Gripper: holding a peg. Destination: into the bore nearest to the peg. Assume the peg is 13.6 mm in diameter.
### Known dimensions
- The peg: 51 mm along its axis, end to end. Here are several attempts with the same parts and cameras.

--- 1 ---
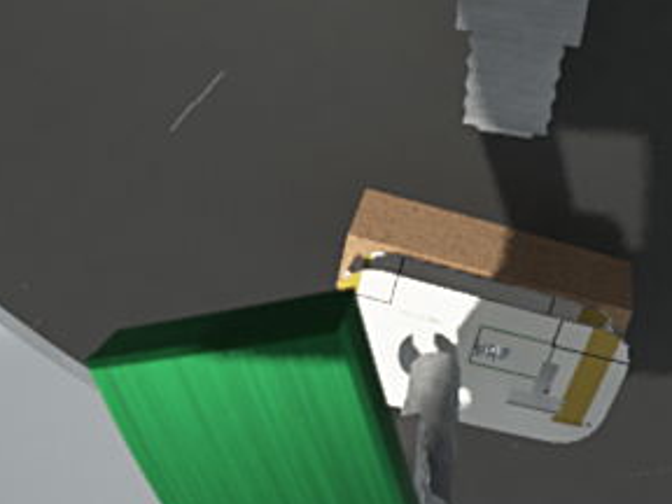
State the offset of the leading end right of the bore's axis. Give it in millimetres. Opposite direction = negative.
2.8
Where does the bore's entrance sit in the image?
[427, 358]

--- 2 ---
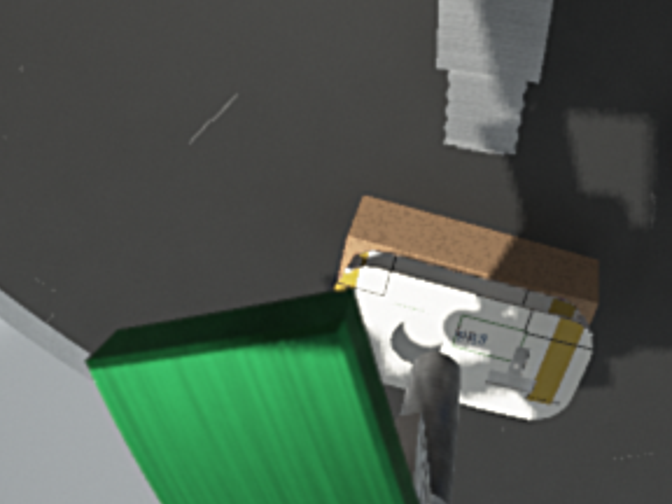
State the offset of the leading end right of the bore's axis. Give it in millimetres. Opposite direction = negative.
6.9
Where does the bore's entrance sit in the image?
[416, 343]

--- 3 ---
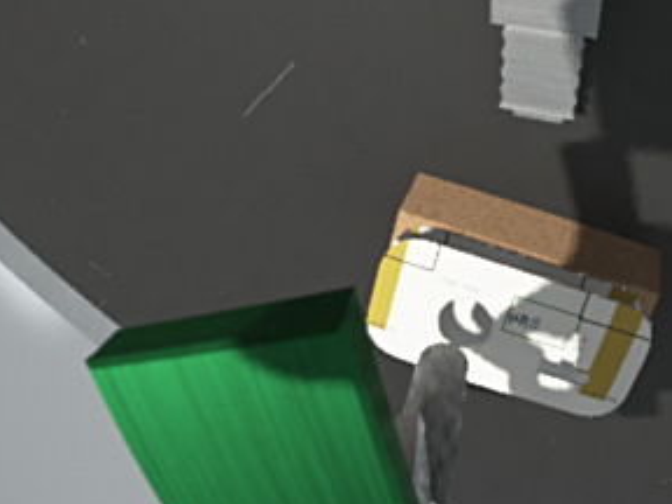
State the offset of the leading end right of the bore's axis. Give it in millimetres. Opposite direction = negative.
-1.9
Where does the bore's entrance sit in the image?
[464, 324]

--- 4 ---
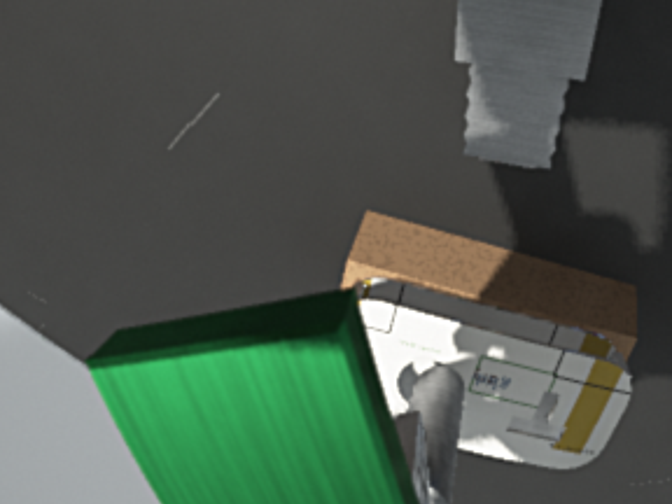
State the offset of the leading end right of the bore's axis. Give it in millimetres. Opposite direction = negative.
3.5
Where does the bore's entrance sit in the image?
[427, 387]

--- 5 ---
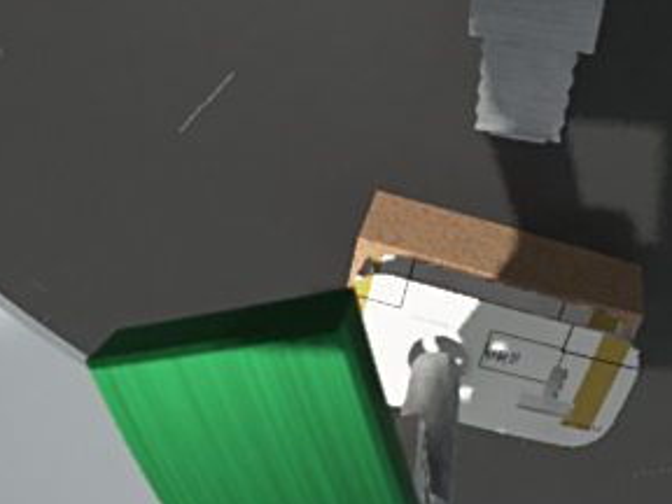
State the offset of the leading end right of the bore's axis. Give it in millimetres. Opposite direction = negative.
0.0
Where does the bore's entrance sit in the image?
[437, 362]

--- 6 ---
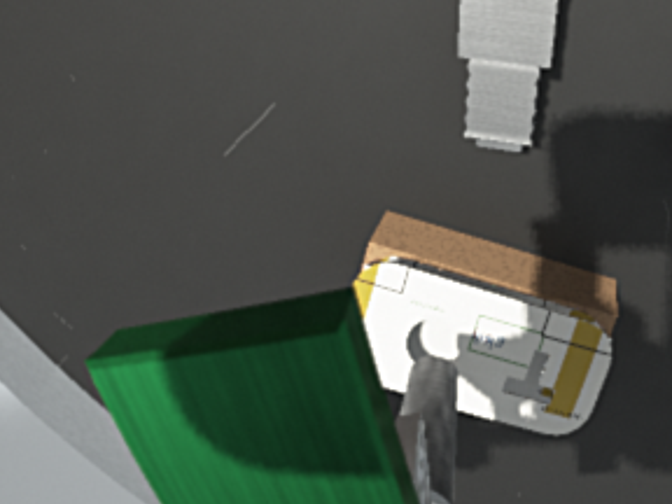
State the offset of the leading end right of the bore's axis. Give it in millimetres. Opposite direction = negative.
3.4
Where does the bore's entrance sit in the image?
[432, 345]

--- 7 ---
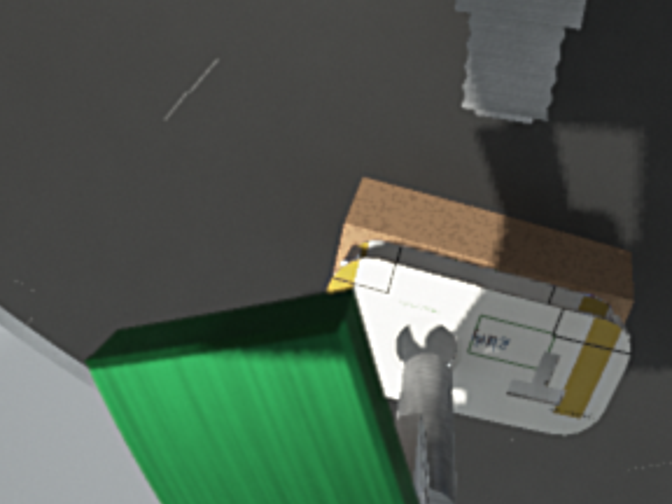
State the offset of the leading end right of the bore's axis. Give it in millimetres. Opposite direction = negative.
1.3
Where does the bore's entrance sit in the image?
[425, 349]

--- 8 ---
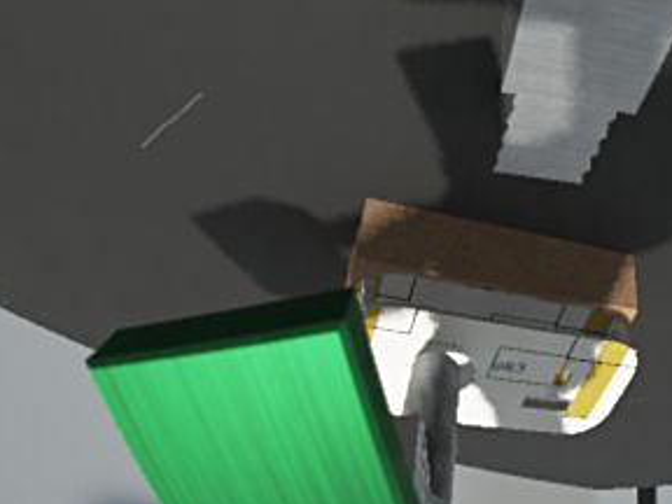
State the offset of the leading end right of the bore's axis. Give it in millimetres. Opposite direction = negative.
-2.7
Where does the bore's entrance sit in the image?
[446, 377]
